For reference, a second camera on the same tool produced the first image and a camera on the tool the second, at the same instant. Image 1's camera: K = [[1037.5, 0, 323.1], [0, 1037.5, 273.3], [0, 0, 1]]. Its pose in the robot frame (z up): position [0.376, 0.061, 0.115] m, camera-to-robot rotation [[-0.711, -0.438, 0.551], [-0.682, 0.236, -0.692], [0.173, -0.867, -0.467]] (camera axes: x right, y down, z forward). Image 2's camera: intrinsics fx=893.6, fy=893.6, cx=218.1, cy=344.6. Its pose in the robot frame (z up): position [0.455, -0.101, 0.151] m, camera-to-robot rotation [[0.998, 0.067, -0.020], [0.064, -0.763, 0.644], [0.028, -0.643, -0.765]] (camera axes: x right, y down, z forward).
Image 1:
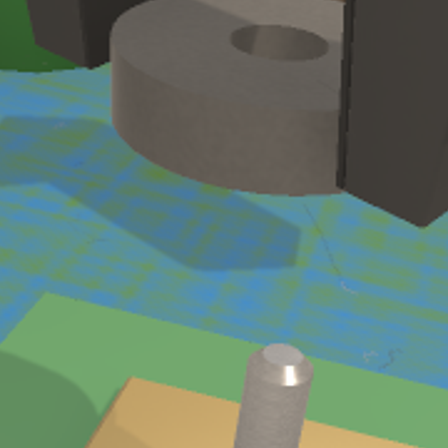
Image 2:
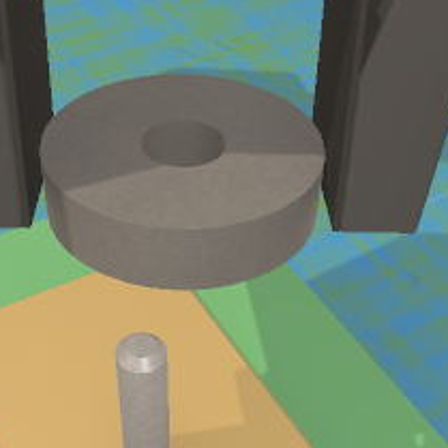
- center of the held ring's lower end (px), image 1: (272, 121)
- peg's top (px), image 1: (282, 354)
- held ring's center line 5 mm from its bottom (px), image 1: (276, 77)
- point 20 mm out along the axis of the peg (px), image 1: (311, 199)
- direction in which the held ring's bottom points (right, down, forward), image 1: [-0.11, 0.84, 0.53]
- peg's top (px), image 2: (140, 345)
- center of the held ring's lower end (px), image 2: (182, 203)
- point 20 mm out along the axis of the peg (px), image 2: (134, 247)
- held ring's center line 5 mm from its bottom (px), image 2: (183, 170)
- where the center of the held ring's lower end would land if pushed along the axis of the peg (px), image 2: (183, 341)
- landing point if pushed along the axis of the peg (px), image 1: (238, 333)
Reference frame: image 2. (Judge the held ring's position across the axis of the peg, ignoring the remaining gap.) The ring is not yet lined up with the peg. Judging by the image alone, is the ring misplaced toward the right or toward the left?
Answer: Toward the right
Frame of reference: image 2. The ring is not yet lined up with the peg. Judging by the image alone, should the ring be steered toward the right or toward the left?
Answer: Toward the left
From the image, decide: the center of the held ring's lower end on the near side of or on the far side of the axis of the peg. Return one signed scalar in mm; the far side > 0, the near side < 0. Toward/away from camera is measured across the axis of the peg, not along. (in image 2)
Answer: 0.6
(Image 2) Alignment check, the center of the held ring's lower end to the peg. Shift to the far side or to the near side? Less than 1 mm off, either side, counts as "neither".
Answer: neither
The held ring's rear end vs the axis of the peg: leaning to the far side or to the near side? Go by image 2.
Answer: far side
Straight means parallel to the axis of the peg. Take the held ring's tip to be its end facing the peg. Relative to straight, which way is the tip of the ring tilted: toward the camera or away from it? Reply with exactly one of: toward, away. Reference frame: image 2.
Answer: toward
